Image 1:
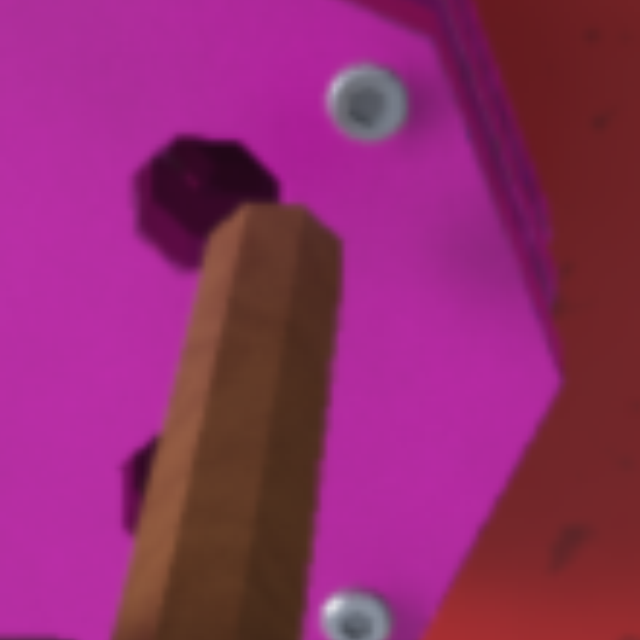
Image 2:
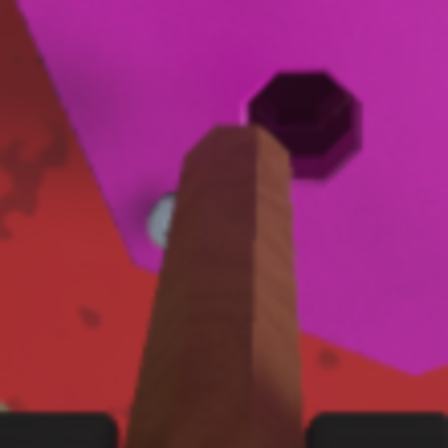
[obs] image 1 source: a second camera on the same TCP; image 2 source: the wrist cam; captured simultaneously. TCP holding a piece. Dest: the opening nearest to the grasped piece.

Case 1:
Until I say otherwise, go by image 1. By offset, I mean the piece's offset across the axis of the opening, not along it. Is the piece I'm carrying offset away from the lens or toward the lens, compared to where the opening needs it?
It's offset toward the lens.
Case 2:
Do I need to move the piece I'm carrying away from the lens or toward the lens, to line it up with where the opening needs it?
I need to move it away from the lens.
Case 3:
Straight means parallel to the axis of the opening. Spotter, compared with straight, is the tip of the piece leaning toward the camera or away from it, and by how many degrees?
Toward the camera, 3°
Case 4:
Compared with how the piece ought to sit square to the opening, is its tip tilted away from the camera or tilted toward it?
Toward it
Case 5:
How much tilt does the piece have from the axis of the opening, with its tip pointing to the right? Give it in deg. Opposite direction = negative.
-1
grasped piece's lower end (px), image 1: [277, 263]
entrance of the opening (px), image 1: [209, 207]
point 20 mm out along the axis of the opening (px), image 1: [181, 304]
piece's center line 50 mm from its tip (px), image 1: [211, 634]
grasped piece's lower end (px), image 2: [236, 176]
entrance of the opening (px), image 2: [301, 126]
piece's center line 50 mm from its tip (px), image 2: [220, 401]
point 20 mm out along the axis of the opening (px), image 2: [307, 191]
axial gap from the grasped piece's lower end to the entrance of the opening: 13.4 mm
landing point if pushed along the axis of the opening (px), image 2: [238, 134]
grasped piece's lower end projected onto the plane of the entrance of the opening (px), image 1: [290, 201]
